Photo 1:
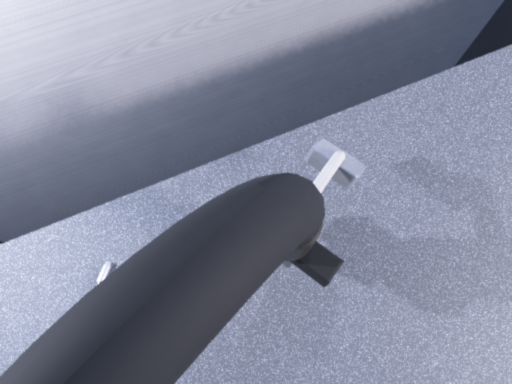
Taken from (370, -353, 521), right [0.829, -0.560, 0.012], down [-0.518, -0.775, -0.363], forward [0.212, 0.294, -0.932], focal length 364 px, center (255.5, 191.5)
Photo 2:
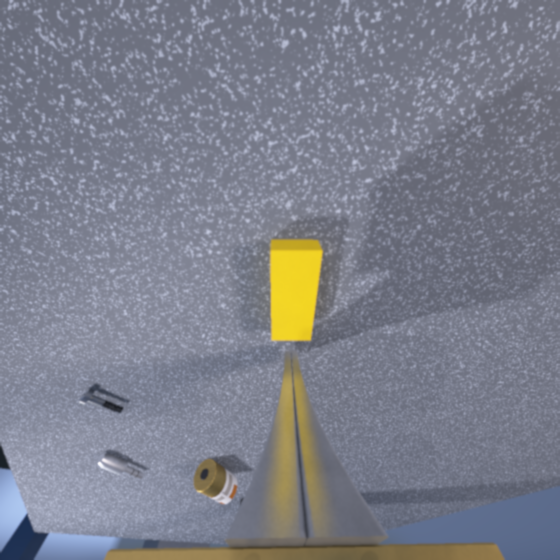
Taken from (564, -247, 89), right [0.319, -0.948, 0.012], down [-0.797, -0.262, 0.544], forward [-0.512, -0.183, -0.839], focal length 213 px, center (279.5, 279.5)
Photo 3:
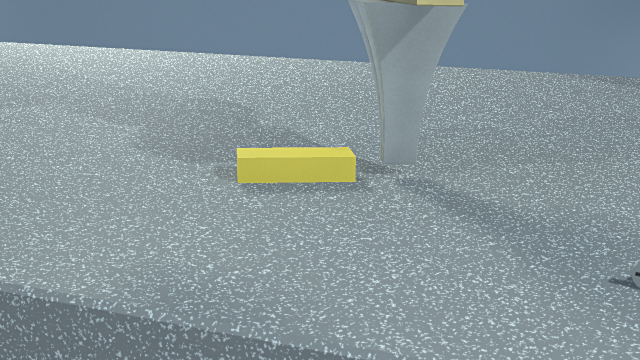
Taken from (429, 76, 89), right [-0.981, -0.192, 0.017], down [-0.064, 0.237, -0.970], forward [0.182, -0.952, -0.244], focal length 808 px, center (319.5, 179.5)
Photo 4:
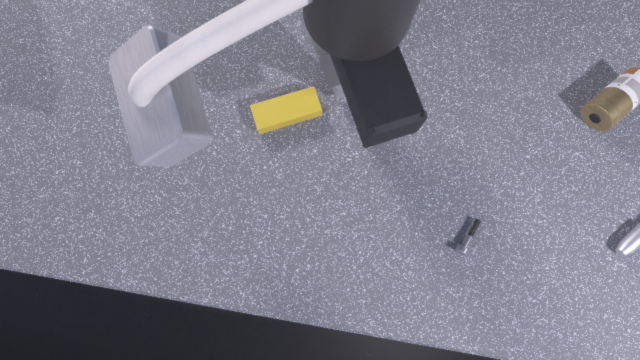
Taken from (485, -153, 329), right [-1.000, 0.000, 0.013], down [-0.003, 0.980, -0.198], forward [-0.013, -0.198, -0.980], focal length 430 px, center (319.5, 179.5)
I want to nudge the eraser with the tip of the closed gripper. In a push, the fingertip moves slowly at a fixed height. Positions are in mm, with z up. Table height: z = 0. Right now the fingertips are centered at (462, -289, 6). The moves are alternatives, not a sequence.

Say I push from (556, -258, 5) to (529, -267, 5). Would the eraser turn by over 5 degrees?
No.

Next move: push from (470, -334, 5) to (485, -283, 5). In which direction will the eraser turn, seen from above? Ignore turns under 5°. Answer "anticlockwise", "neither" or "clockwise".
clockwise

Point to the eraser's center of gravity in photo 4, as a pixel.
(286, 110)

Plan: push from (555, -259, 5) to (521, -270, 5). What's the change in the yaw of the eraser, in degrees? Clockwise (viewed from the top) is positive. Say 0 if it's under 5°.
0

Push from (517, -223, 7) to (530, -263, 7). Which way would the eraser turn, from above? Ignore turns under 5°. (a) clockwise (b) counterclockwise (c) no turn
a

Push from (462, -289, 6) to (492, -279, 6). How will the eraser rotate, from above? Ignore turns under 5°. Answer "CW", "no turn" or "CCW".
no turn
